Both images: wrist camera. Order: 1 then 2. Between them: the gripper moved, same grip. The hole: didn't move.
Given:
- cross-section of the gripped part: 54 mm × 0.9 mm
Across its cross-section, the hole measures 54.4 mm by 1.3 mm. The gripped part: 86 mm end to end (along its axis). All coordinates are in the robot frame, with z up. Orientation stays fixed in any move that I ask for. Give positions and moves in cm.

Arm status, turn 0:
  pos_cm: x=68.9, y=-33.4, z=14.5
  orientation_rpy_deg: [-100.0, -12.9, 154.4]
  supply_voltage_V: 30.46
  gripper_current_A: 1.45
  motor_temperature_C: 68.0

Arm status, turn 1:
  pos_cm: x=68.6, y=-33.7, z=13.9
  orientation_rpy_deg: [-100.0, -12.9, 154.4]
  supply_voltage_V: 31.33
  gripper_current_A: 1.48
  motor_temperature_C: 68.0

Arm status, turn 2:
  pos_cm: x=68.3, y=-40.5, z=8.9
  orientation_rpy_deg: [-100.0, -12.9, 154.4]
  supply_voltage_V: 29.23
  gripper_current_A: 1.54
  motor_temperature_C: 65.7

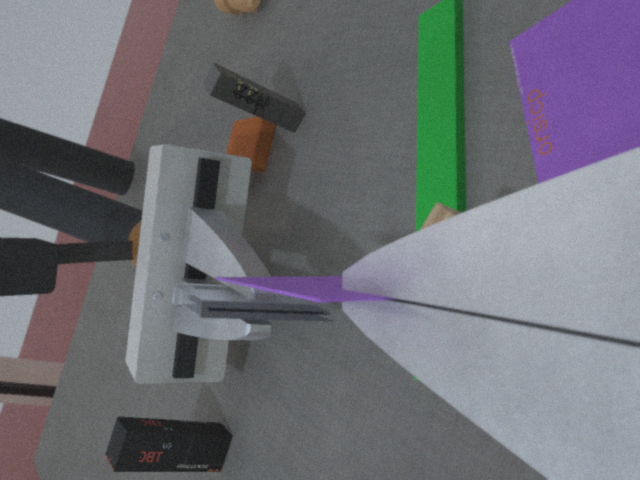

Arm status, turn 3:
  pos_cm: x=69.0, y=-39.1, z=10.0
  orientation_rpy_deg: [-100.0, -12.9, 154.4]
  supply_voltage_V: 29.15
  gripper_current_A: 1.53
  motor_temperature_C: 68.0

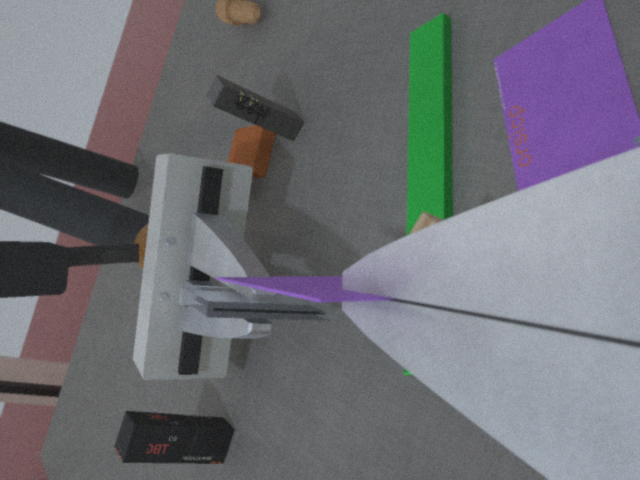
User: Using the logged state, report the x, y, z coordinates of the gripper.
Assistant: x=69.0, y=-39.1, z=10.0
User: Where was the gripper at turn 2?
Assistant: x=68.3, y=-40.5, z=8.9
